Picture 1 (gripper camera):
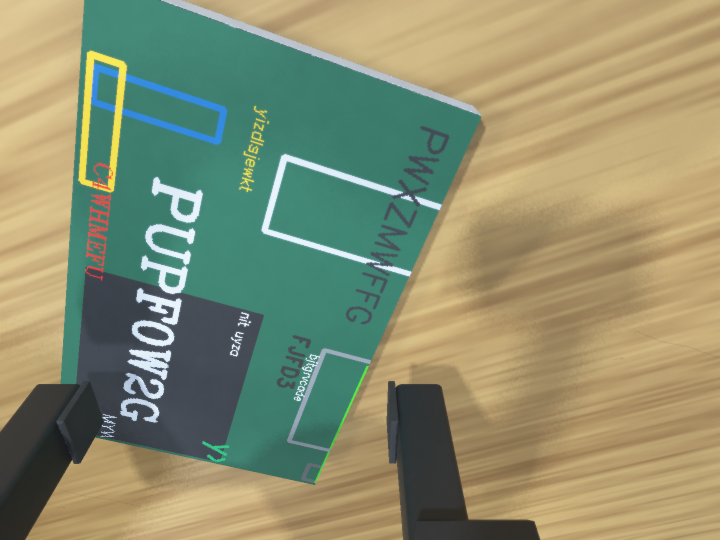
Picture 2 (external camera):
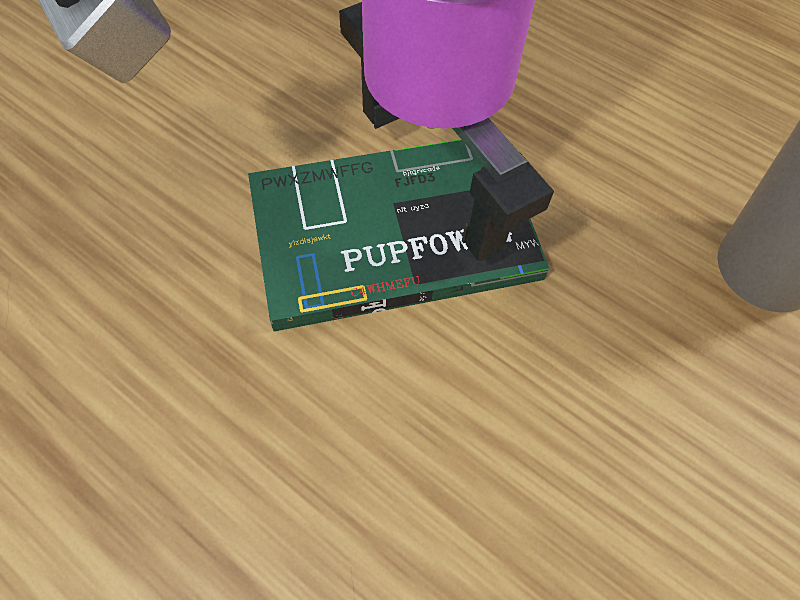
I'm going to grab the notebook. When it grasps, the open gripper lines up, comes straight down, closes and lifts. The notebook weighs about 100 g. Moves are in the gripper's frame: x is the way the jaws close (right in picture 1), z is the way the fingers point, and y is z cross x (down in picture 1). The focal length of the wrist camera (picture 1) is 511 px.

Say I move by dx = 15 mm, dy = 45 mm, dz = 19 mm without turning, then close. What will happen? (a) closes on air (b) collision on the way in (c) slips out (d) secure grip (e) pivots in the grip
b
